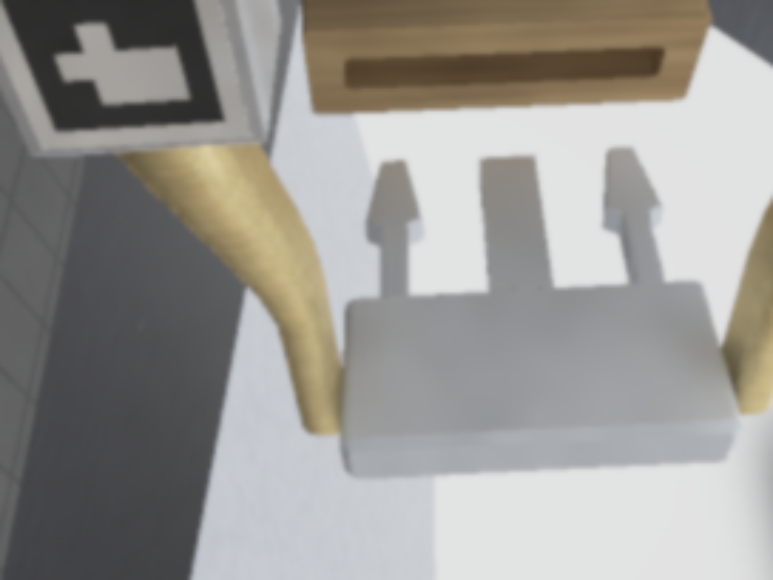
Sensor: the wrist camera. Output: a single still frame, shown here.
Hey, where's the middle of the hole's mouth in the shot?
(503, 68)
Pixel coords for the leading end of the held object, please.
(506, 165)
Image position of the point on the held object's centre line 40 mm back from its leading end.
(534, 413)
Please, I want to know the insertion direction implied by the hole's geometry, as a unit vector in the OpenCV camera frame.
[-0.04, -0.89, 0.44]
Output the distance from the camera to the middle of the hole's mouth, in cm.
12.2 cm
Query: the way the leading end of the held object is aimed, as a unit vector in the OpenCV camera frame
[-0.02, -0.79, 0.62]
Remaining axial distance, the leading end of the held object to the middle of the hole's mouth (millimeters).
1.4 mm
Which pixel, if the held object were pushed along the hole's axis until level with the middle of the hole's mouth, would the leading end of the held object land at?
(505, 157)
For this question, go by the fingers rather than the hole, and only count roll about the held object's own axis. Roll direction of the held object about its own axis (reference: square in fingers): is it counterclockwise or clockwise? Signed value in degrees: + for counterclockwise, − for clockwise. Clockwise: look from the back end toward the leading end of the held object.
0
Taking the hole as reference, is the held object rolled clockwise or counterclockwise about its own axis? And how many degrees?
counterclockwise, 3°
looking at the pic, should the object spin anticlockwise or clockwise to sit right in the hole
clockwise
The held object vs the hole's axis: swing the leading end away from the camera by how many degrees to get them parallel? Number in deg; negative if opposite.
-12
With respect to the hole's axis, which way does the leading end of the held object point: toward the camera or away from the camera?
away
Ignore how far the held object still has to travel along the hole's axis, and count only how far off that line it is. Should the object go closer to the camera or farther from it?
Closer
